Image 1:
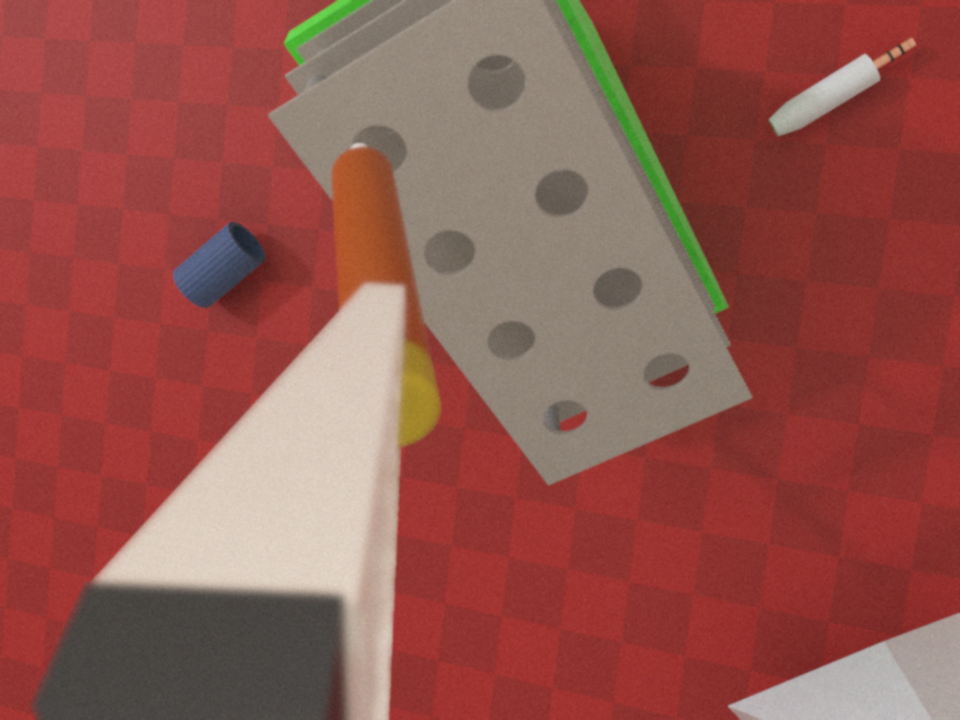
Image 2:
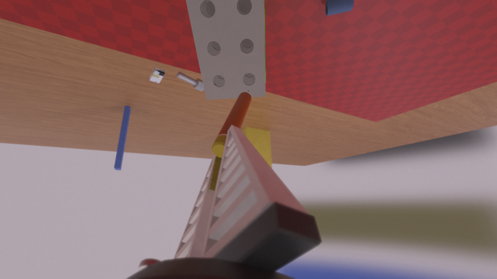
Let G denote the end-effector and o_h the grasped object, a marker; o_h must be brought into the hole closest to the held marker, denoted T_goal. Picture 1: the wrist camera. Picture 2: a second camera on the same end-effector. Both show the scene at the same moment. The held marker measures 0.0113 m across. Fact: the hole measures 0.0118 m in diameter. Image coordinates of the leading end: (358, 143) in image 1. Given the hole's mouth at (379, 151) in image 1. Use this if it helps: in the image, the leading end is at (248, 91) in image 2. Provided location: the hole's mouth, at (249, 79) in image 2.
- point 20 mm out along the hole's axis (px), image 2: (248, 87)
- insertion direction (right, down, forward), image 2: [0.02, -0.58, 0.81]

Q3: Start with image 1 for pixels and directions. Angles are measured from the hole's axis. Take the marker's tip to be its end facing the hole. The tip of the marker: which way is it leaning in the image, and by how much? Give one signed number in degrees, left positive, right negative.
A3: 6.8°

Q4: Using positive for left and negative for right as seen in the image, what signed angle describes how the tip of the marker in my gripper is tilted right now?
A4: 6.8°
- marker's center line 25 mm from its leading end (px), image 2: (243, 102)

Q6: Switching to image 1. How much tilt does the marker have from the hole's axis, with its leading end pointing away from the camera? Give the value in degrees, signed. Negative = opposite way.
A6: +4.8

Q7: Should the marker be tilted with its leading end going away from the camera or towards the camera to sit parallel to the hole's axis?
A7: towards
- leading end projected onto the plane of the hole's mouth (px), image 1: (362, 122)

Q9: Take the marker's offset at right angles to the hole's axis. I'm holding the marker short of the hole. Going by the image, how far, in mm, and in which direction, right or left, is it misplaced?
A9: 4.4 mm, left

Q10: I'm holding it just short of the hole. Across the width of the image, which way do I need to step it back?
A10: To the right.
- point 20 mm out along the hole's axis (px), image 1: (372, 194)
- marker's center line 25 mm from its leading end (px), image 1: (364, 193)
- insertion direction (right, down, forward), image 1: [-0.03, -0.59, 0.80]
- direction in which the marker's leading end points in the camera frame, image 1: [-0.16, -0.54, 0.82]

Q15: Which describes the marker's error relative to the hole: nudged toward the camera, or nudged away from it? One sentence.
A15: It's nudged toward the camera.
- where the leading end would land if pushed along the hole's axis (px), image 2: (248, 86)
